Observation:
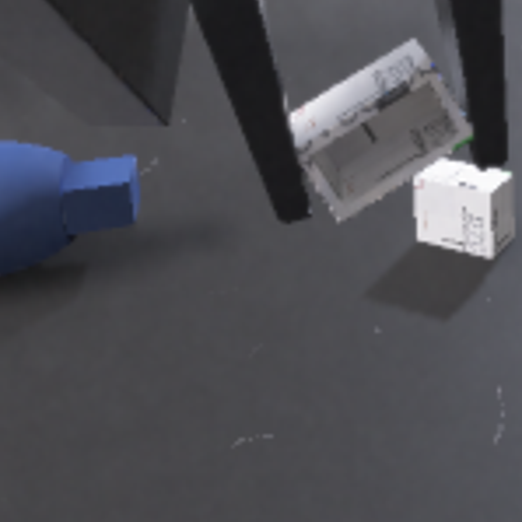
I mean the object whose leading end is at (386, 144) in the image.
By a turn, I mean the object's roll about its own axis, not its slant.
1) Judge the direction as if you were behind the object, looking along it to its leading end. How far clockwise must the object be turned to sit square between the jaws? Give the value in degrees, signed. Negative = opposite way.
-19.3

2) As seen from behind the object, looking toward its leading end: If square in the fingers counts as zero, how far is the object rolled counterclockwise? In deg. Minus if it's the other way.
-19.3

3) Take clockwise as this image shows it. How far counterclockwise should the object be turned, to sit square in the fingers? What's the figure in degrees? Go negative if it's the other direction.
-19.3

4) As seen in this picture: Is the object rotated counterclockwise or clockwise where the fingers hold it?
Counterclockwise
